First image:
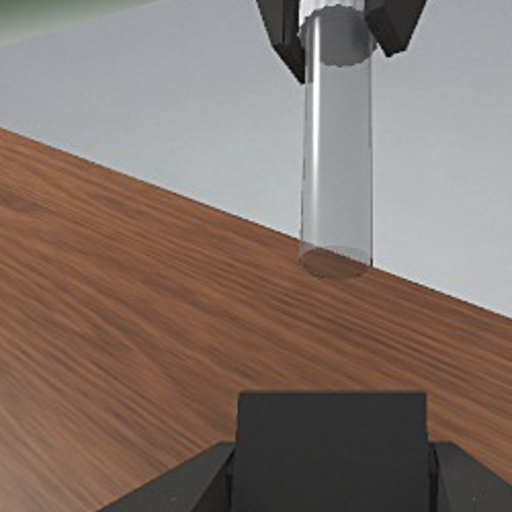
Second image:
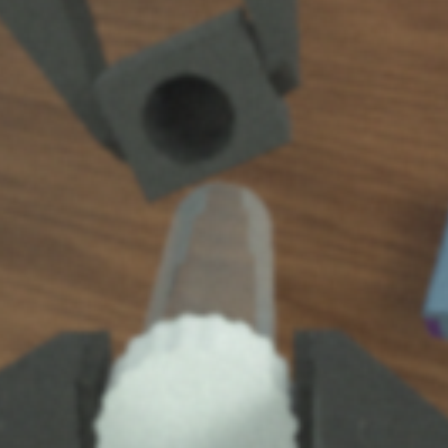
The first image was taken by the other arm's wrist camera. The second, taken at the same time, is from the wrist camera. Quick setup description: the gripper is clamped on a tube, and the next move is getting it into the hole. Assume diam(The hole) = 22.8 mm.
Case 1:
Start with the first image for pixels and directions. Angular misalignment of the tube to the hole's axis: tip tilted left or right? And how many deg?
0°
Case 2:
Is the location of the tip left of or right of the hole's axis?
left
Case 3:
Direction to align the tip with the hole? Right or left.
right
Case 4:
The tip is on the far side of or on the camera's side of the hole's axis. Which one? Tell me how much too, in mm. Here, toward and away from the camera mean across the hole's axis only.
far side, 17 mm
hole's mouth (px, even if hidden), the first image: (343, 407)
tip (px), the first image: (336, 265)
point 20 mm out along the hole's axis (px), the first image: (344, 329)
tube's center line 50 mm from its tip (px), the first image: (338, 118)
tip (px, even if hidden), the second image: (221, 228)
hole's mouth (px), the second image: (188, 120)
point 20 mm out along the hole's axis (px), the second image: (181, 137)
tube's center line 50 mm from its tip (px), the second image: (211, 317)
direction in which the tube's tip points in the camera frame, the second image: [-0.03, -0.28, 0.96]
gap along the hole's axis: 45 mm
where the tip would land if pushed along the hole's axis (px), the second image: (230, 175)
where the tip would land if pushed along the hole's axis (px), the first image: (333, 422)
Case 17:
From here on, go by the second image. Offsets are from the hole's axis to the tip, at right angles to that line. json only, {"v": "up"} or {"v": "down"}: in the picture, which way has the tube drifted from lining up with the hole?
{"v": "down"}
